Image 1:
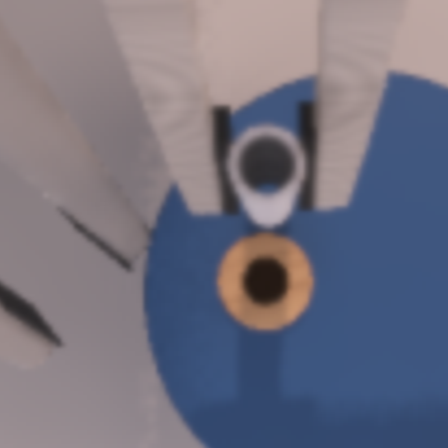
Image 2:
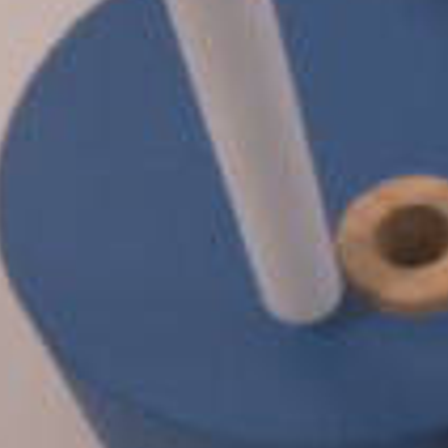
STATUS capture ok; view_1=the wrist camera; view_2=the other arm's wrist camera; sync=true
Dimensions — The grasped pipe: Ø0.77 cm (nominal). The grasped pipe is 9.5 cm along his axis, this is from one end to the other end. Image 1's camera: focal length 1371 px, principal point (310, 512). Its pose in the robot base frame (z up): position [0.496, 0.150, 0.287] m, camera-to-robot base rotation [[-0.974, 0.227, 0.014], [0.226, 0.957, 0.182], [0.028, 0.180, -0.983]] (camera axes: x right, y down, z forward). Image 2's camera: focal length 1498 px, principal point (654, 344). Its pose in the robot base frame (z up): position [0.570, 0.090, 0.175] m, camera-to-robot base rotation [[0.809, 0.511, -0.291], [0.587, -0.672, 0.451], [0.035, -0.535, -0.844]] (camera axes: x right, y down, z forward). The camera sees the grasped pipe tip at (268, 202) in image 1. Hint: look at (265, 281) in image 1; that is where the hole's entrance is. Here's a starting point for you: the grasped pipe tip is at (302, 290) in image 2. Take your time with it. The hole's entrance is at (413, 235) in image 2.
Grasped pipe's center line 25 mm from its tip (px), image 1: (268, 195)
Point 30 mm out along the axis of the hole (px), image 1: (264, 284)
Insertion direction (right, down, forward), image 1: [-0.03, -0.18, 0.98]
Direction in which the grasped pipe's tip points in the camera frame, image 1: [-0.03, -0.18, 0.98]
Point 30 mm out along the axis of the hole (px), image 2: (379, 30)
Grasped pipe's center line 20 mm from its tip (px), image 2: (266, 163)
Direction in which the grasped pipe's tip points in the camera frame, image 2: [-0.03, 0.54, 0.84]
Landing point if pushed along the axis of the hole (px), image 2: (305, 298)
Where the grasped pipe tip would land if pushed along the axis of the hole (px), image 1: (268, 202)
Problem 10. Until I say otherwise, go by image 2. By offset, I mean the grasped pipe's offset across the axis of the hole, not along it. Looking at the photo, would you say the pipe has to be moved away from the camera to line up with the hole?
Yes
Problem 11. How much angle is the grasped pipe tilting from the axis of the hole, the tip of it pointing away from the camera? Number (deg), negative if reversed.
0.0
